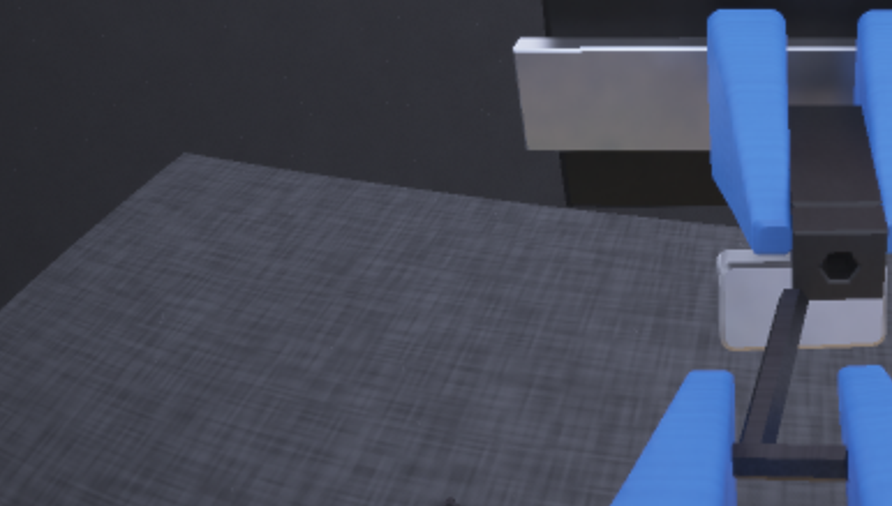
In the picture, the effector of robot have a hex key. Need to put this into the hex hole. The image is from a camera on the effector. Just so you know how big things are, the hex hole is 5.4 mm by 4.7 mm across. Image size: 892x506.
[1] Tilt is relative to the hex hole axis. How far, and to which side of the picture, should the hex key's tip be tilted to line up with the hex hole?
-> 11° to the left
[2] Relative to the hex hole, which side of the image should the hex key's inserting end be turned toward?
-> Left
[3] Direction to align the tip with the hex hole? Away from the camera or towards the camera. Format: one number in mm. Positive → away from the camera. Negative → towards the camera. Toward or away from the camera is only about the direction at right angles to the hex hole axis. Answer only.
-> -4.4
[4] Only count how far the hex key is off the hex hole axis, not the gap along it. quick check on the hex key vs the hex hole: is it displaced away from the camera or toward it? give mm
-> away from the camera, 4.4 mm
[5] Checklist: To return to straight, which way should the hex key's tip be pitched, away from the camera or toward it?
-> The tip should be pitched 2° toward the camera.
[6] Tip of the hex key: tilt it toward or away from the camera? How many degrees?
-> Toward, 2°
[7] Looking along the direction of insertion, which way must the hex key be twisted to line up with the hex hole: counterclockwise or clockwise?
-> clockwise
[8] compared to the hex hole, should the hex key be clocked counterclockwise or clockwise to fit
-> clockwise
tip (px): [794, 298]
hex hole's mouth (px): [839, 267]
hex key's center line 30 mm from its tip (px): [755, 451]
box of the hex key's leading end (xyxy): [779, 287, 808, 309]
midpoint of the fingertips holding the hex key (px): [786, 383]
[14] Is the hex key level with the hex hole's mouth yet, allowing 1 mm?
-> yes
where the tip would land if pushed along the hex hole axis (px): [794, 296]
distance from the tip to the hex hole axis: 8.1 mm
